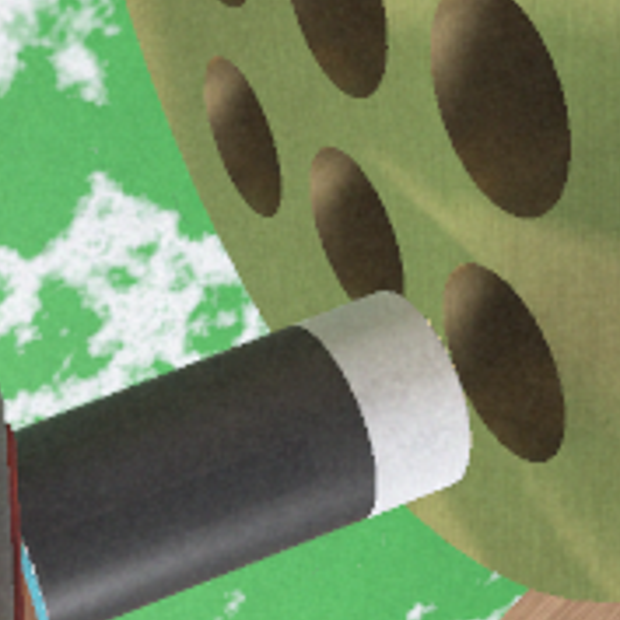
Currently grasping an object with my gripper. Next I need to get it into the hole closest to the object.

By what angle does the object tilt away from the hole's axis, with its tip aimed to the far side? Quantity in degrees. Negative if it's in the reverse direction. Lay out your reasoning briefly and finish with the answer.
If it were straight, the object would be seen about 68° from end-on
It's seen about 67° from end-on
Its tail end leans 68 - 67 = 1° to the near side, so its tip points to the far side
Answer: +1

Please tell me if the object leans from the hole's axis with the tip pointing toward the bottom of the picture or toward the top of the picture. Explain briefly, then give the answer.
Tip at [416, 387]
30 mm back along its center line: [106, 508]
If it were straight, that would be at [109, 519]
The difference has a component of 11.7 px toward the top of the picture
At about 11.48 px/mm, that's 11.7 / 11.48 = 1.0 mm
Its tail end leans asin(1.0 / 30) = 2° that way, so its tip points toward the bottom of the picture
Answer: down

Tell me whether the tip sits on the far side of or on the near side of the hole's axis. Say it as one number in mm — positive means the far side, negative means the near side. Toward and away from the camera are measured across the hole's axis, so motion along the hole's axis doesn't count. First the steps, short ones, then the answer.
Tip at [416, 387], hole at [500, 364]
Gap along the axis ≈ 7.7 mm
Pushed straight in, it lands at [493, 354]
Its miss has a component of 2.7 px to the far side
Scale that way ≈ 4.97 px/mm
Offset = 2.7 / 4.97 = 0.5 mm
Answer: +0.5
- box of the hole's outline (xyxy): [442, 263, 565, 462]
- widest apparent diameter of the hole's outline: 214 px
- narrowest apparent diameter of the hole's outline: 95 px
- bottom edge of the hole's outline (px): [543, 462]
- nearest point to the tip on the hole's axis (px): [423, 397]
